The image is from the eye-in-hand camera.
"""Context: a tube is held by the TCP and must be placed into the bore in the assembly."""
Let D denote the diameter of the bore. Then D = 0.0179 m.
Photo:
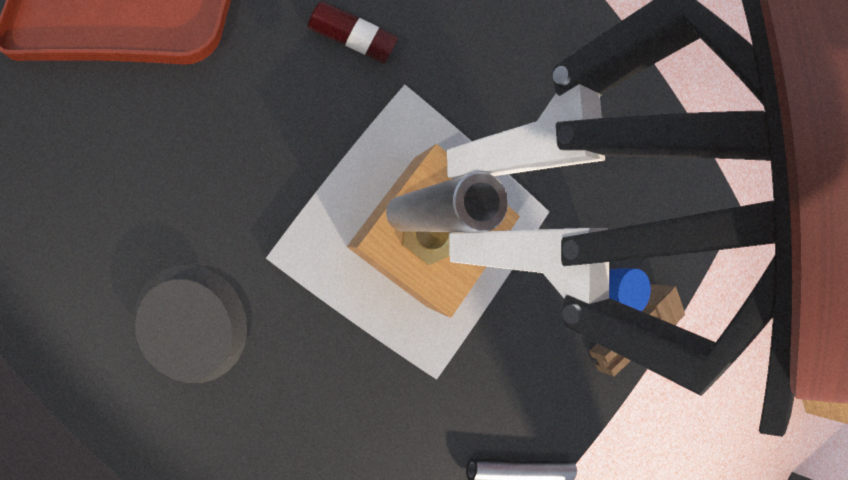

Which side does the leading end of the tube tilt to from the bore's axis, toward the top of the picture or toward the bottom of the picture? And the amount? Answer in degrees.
1° up
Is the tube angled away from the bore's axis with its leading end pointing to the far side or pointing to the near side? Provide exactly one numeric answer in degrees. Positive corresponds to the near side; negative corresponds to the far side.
-1
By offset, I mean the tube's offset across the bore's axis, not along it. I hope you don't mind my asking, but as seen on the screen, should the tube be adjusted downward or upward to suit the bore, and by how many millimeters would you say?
Downward, 10.8 mm
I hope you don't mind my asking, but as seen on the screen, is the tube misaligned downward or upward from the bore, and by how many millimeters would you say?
Upward, 10.8 mm
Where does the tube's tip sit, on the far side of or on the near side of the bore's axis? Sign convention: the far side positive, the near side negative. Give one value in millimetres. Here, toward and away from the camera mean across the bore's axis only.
-17.3
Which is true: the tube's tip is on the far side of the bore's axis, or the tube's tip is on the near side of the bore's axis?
near side
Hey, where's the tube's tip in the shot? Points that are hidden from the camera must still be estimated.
(403, 213)
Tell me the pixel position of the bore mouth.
(433, 231)
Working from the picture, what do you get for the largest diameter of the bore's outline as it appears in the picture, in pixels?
35
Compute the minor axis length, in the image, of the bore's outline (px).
33
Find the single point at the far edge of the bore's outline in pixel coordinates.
(449, 229)
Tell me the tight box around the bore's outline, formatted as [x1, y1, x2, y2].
[416, 214, 449, 249]
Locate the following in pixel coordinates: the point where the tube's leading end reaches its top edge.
(401, 195)
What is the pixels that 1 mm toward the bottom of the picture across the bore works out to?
2.0
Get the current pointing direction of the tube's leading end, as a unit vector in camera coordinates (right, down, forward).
[-0.29, -0.02, 0.96]
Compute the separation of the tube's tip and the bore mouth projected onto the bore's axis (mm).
12.7
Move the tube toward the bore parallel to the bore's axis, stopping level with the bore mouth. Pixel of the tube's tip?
(397, 214)
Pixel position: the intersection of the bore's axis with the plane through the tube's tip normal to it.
(441, 231)
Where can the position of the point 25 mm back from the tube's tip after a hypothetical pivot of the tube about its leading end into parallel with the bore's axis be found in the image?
(419, 209)
